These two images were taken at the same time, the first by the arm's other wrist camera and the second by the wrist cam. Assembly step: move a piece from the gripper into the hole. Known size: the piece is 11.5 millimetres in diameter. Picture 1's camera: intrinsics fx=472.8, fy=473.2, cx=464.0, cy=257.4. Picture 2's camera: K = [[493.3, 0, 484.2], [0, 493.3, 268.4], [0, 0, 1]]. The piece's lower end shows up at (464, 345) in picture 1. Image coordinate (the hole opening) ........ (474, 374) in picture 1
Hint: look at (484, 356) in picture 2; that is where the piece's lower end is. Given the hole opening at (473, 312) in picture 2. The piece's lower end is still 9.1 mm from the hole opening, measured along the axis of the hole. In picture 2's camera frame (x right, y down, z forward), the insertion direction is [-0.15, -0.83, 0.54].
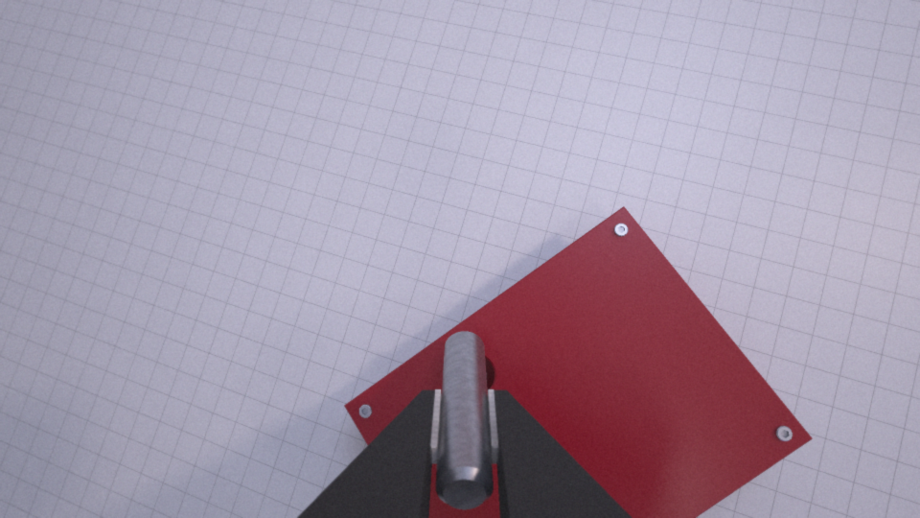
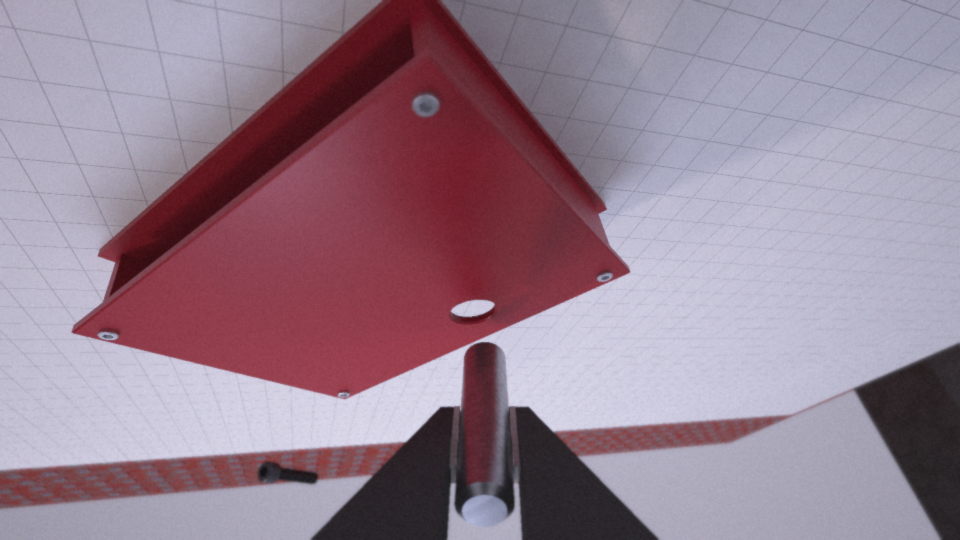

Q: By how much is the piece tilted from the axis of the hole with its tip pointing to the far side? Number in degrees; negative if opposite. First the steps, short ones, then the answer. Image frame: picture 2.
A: If it were straight, the piece would be seen about 67° from end-on
It's seen about 34° from end-on
Its tail end leans 67 - 34 = 33° to the near side, so its tip points to the far side
Answer: 33
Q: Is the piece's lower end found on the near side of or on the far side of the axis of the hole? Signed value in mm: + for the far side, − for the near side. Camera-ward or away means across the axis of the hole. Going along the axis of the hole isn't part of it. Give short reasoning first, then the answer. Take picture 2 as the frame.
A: Tip at (484, 356), hole at (473, 312)
Gap along the axis ≈ 9.1 mm
Pushed straight in, it lands at (480, 327)
Its miss has a component of 15.4 px to the far side
Scale that way ≈ 1.64 px/mm
Offset = 15.4 / 1.64 = 9.4 mm
Answer: 9.4
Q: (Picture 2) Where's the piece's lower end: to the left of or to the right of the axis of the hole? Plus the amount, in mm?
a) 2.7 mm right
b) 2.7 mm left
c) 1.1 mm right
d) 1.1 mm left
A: c
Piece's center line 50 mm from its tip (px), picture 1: (464, 492)
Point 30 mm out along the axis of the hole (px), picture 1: (458, 387)
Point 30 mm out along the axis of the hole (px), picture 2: (490, 422)
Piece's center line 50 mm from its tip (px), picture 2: (484, 509)
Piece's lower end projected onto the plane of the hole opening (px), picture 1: (468, 343)
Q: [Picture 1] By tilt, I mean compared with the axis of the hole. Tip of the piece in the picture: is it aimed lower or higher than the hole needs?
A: higher
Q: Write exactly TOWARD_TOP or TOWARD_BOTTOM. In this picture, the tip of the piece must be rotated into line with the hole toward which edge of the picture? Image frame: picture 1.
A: TOWARD_BOTTOM
